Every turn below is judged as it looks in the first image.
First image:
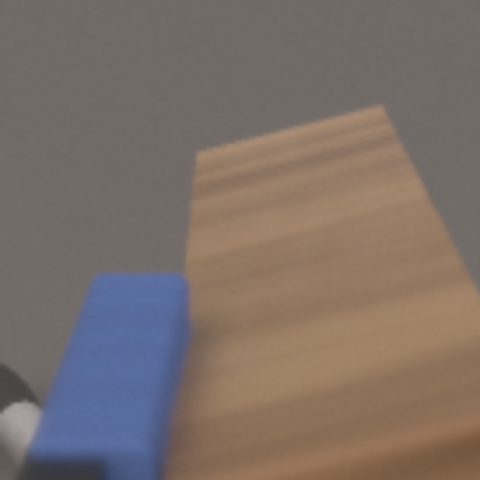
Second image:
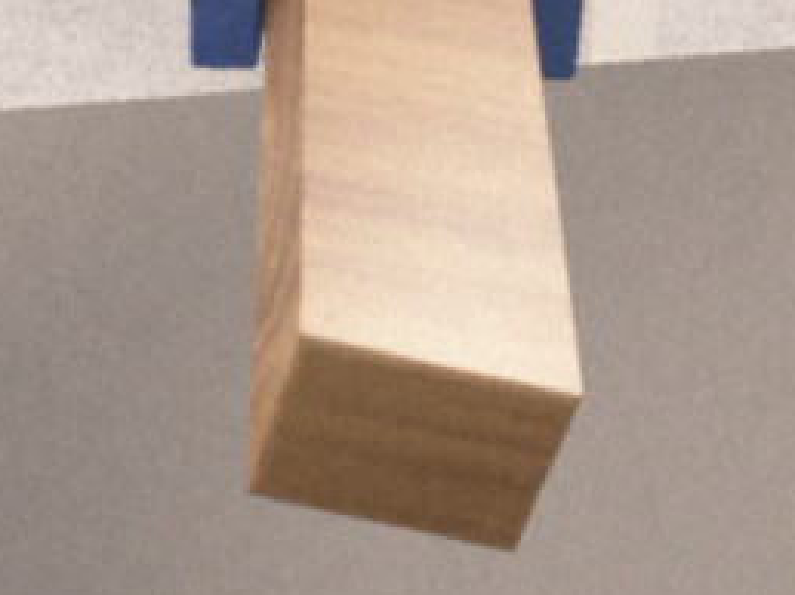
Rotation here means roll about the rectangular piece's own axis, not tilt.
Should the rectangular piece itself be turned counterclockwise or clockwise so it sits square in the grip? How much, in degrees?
14° clockwise
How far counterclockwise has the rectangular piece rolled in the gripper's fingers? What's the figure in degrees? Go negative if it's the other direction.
14
